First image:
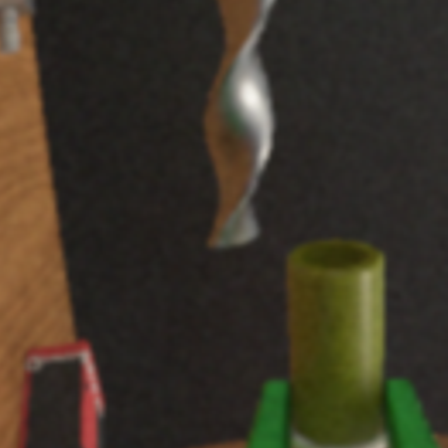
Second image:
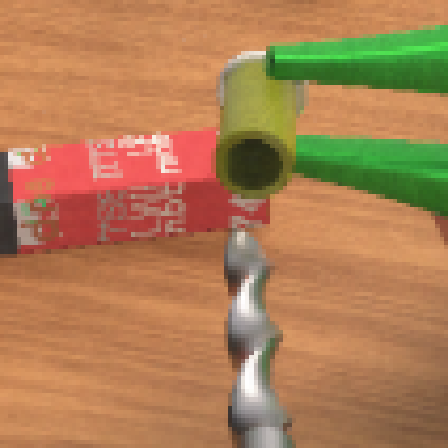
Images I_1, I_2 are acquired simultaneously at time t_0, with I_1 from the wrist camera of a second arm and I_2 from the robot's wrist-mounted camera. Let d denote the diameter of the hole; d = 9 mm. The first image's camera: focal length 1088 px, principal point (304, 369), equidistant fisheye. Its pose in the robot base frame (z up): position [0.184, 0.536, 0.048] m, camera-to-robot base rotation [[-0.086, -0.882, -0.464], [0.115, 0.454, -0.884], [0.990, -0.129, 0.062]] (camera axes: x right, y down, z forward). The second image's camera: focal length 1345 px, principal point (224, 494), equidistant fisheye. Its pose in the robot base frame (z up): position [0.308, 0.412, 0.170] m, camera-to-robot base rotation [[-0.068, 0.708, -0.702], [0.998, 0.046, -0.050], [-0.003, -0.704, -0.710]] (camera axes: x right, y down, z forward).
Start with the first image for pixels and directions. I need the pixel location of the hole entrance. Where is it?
(334, 255)
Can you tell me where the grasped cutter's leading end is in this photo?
(233, 237)
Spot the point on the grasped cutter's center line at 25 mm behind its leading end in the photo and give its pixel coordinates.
(241, 51)
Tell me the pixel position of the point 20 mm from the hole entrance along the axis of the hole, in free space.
(332, 108)
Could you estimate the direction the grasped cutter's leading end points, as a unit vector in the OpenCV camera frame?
[-0.06, 0.85, 0.52]
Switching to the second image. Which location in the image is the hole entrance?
(253, 165)
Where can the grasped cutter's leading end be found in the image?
(249, 249)
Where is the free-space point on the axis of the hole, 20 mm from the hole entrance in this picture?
(246, 231)
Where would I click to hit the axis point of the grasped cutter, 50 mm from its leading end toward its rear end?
(262, 430)
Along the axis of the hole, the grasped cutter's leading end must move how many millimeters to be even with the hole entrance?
3 mm
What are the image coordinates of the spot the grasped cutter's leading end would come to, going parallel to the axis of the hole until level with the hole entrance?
(250, 238)
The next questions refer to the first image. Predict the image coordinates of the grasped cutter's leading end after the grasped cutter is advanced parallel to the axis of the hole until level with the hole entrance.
(235, 261)
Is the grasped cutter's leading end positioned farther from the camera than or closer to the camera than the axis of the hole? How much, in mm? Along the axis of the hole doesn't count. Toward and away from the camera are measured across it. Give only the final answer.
closer, 1 mm
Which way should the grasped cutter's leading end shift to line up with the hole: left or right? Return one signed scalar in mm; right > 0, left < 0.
13
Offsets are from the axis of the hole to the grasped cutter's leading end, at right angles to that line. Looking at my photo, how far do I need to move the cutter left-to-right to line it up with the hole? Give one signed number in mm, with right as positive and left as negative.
+13 mm
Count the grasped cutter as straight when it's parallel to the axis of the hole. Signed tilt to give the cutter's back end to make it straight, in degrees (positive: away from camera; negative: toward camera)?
+4.4°
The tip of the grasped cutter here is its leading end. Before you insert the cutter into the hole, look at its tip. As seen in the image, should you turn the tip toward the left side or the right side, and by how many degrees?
The right side, 4.9 degrees
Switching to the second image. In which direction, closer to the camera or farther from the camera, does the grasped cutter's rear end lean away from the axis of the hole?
closer
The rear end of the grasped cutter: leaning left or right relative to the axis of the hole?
right
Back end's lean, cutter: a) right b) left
a
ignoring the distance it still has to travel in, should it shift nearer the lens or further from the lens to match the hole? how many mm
nearer the lens, 13 mm
